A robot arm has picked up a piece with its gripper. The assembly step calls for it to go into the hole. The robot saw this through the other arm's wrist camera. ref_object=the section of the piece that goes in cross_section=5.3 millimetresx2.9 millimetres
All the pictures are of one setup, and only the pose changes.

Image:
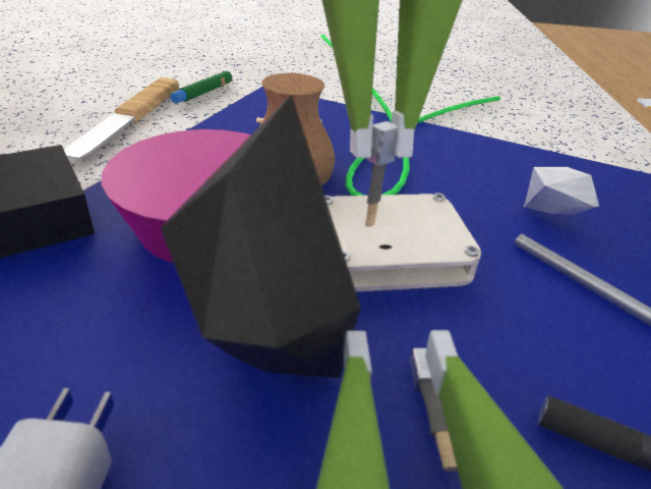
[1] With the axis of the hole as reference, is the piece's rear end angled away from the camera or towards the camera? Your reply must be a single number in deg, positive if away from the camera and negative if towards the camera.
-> 1
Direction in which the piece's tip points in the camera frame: [-0.08, 0.81, 0.58]

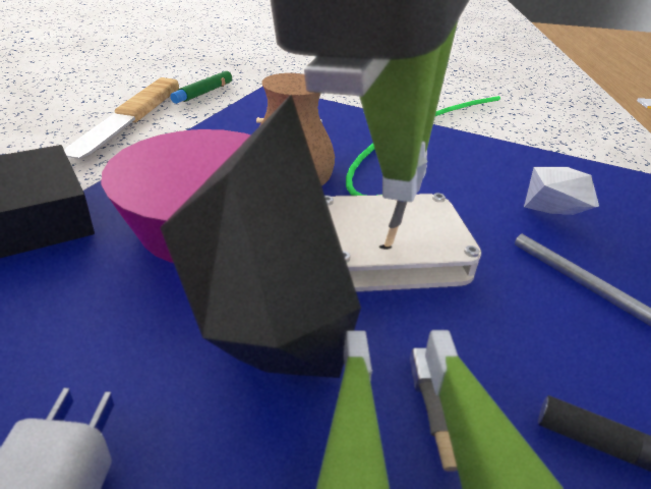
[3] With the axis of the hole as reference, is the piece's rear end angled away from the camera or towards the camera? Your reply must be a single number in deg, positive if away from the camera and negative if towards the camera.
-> -8
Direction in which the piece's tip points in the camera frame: [-0.14, 0.70, 0.70]

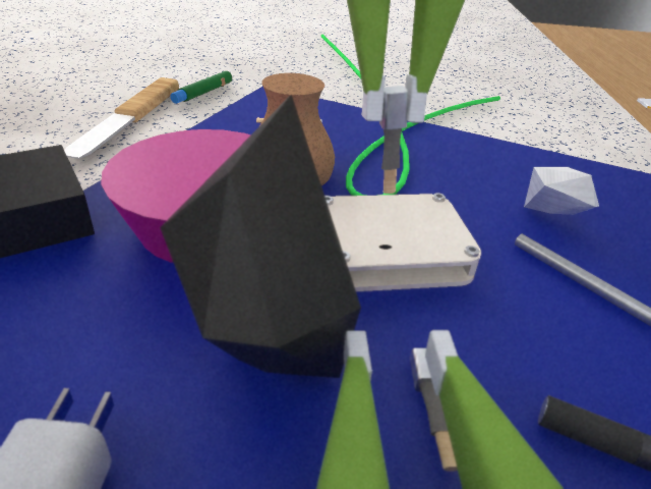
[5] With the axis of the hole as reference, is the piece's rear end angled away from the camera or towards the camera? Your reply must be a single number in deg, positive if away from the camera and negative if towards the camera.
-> -3
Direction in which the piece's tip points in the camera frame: [0.03, 0.78, 0.62]

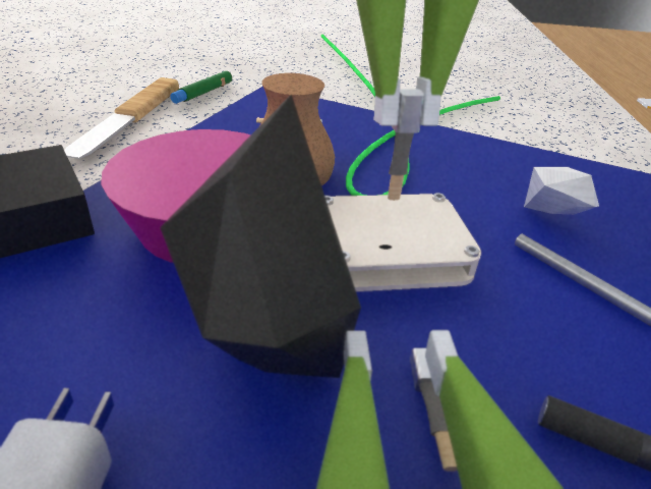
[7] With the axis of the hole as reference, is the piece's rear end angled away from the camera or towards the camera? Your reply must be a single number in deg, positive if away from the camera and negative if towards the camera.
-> 0
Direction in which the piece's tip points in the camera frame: [-0.06, 0.80, 0.60]

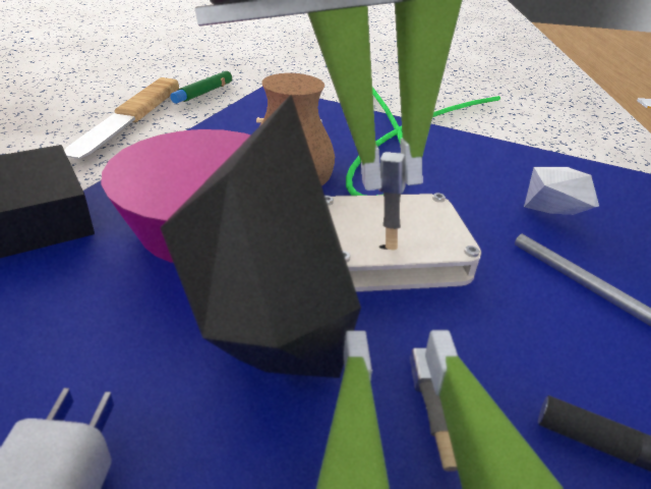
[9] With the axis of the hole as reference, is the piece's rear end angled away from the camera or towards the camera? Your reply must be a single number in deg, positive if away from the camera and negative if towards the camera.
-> -3
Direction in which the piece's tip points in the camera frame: [0.07, 0.78, 0.62]

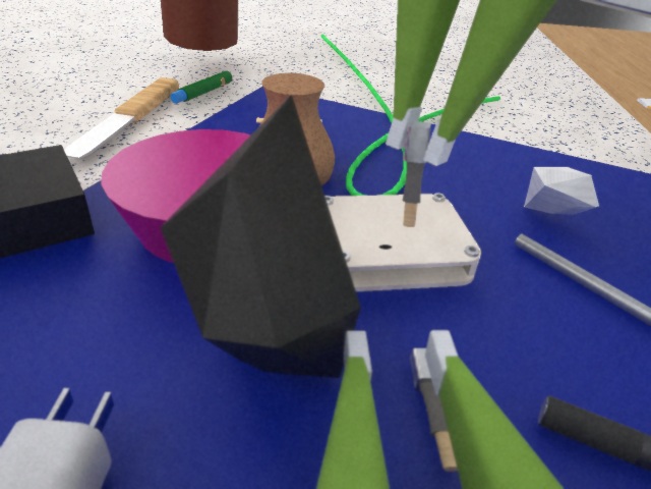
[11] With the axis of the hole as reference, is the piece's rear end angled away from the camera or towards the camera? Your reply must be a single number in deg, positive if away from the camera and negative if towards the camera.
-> 3
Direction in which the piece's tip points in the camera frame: [0.00, 0.84, 0.54]
